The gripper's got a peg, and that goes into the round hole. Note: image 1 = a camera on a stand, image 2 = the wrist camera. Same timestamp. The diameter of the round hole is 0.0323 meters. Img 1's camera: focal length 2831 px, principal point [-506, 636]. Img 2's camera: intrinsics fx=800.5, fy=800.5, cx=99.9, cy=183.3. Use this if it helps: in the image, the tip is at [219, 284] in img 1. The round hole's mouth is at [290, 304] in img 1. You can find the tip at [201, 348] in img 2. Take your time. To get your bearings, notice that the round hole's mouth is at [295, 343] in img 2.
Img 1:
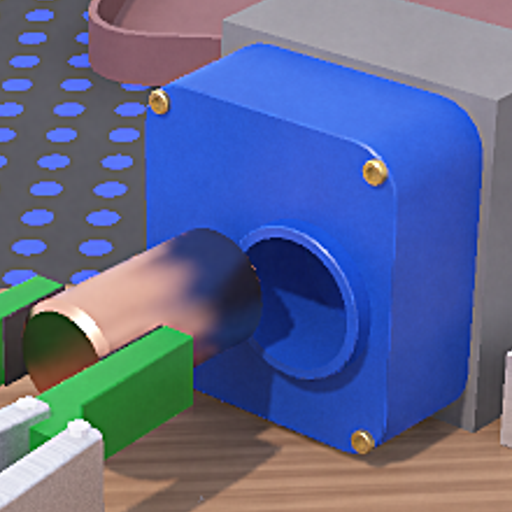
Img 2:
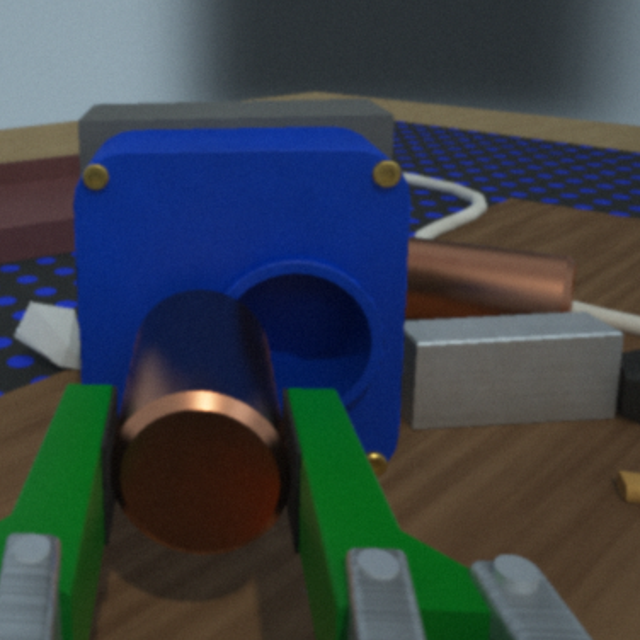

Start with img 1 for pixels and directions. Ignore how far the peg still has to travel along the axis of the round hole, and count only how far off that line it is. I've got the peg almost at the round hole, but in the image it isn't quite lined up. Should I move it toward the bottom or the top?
bottom
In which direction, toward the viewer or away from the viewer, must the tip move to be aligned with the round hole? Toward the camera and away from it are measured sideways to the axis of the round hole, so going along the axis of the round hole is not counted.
toward
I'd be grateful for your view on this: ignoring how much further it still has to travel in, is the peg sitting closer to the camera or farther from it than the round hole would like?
farther
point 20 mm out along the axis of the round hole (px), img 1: [230, 336]
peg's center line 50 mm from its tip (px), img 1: [67, 360]
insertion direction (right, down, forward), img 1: [0.80, -0.42, 0.44]
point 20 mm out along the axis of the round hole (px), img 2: [307, 386]
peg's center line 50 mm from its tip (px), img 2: [199, 475]
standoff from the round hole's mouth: 0.4 mm
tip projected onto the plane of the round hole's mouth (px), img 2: [201, 348]
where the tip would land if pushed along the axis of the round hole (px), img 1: [221, 283]
